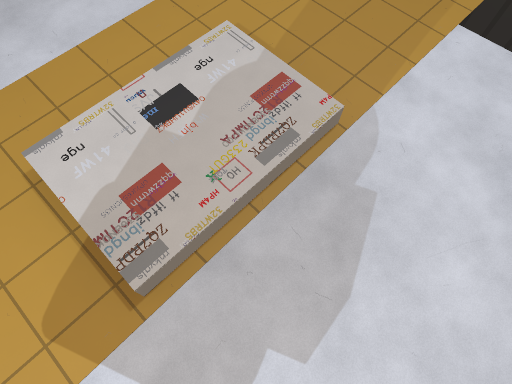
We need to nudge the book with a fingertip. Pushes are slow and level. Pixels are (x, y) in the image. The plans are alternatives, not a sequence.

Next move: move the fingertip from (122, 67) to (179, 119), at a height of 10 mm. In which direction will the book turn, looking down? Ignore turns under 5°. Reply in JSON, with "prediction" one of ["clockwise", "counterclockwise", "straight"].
{"prediction": "straight"}

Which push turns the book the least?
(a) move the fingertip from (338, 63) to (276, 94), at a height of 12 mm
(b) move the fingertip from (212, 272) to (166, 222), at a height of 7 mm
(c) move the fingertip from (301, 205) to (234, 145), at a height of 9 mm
(a)

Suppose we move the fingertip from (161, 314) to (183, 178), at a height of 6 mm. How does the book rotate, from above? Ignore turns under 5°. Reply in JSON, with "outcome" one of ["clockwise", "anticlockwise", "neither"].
{"outcome": "clockwise"}
